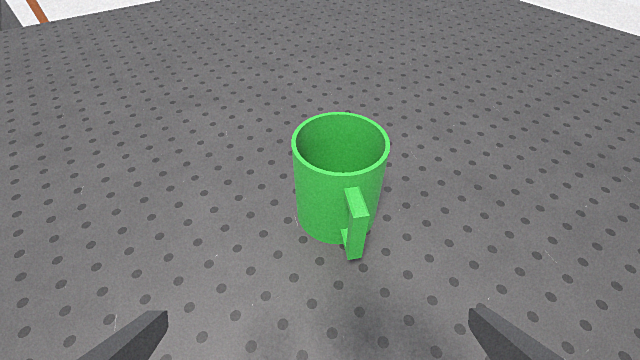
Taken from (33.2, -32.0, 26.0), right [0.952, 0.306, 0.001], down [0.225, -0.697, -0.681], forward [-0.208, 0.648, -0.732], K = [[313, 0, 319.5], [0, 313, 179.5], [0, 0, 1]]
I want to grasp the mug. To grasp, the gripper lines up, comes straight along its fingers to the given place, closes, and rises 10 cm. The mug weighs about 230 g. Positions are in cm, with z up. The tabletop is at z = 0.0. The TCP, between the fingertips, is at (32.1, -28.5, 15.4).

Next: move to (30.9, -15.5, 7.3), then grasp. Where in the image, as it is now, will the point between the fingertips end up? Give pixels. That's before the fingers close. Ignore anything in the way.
(356, 188)

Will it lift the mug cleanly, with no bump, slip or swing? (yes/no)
yes
